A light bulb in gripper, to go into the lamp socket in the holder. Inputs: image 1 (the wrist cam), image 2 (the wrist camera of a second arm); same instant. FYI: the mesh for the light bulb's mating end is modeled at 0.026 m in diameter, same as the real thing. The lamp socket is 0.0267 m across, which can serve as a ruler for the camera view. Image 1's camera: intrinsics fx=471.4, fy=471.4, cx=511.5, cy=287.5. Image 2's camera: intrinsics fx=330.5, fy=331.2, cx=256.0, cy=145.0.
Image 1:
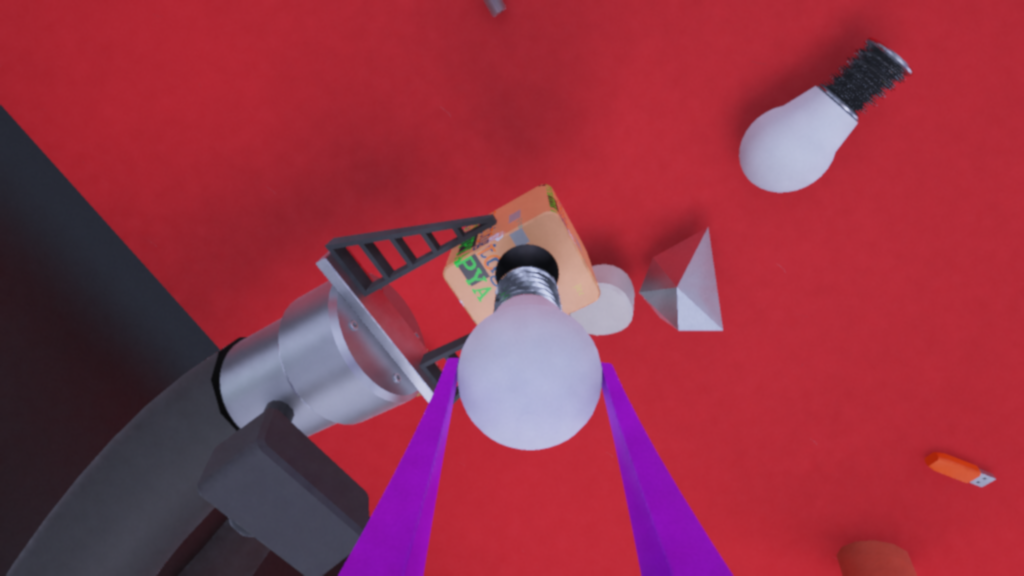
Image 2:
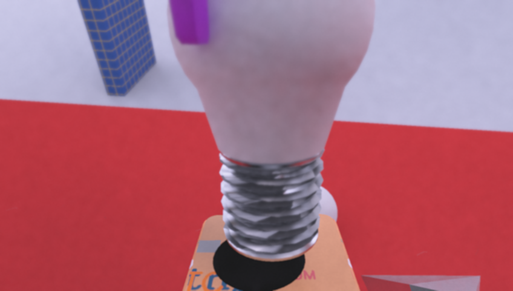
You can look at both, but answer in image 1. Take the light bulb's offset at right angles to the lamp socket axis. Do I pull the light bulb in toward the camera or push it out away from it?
Pull it in toward the camera, 4.4 mm.
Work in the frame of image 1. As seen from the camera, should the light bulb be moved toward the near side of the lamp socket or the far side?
near
